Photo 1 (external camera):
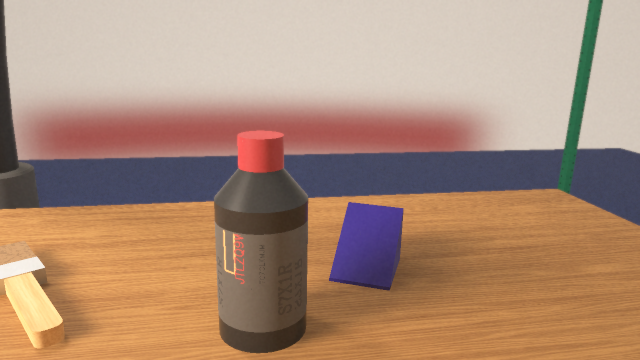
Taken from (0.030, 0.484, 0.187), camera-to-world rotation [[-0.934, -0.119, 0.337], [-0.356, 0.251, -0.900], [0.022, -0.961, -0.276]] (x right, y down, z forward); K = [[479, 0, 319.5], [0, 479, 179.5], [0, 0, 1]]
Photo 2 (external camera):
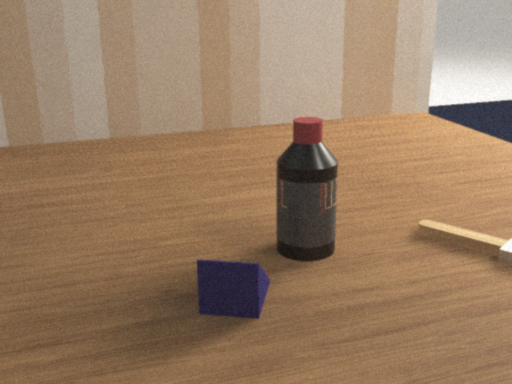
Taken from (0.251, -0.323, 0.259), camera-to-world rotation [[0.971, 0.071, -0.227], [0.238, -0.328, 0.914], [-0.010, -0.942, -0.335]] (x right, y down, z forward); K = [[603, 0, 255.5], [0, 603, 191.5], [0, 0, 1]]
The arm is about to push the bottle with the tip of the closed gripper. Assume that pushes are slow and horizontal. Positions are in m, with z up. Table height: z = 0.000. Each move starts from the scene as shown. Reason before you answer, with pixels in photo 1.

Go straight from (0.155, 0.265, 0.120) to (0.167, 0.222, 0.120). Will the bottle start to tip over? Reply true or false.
Center of mass: (262, 252)
Path: (245, 171) to (263, 153)
The push is 0.120 m up, and the edge of the base is 0.029 m past the center of mass.
Tipping takes table friction over about 0.2, and most tables have more.
Answer: true

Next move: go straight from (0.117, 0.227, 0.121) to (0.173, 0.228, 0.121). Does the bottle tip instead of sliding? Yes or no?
Center of mass: (262, 252)
Path: (335, 160) to (250, 151)
The push is 0.121 m up, and the edge of the base is 0.029 m past the center of mass.
Tipping takes table friction over about 0.2, and most tables have more.
Answer: Yes
